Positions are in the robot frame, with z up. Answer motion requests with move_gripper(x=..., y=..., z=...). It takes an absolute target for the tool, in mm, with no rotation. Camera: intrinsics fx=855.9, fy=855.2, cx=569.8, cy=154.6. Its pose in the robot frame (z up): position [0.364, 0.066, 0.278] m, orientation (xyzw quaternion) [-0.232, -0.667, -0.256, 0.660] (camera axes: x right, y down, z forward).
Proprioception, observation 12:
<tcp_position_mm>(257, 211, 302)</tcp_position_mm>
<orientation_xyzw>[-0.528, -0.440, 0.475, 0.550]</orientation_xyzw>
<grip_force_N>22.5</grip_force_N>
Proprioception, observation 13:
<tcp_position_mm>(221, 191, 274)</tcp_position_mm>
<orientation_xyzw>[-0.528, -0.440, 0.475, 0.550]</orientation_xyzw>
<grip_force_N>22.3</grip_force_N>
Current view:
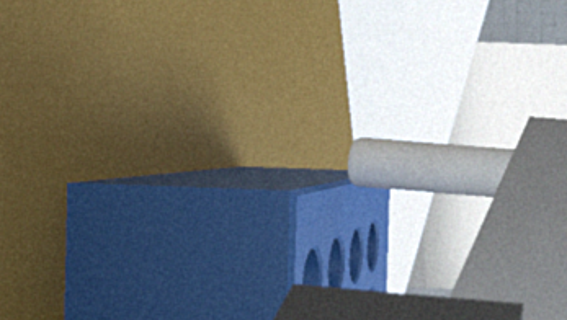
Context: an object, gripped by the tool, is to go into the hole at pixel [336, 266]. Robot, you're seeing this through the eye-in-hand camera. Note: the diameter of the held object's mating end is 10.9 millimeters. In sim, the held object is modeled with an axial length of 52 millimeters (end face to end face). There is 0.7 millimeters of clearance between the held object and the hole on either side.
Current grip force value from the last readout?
22.3 N
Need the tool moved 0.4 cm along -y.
move_gripper(x=221, y=187, z=274)
